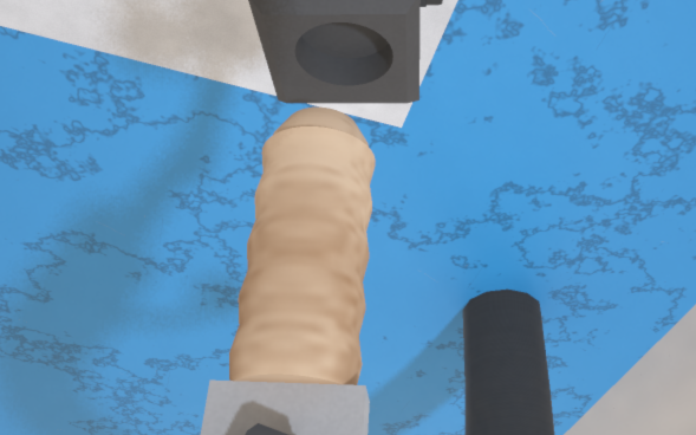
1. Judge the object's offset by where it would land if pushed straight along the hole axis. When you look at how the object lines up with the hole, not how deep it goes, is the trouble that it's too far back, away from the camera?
Yes
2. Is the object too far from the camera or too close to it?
Too far from the camera, by 6.6 mm.
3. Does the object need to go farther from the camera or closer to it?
Closer to the camera, by 6.6 mm.
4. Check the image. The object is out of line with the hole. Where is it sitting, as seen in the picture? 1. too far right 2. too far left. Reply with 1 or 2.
2
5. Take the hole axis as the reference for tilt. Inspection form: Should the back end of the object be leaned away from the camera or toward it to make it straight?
The back end should be leaned 2° away from the camera.
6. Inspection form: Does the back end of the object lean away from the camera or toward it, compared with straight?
The back end leans 2° toward the camera.
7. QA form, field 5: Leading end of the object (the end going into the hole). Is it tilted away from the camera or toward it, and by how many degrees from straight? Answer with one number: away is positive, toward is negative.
2°
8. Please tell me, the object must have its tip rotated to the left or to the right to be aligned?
To the left.
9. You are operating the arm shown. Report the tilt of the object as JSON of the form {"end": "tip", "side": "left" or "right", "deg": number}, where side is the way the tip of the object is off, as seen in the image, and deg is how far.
{"end": "tip", "side": "right", "deg": 2}
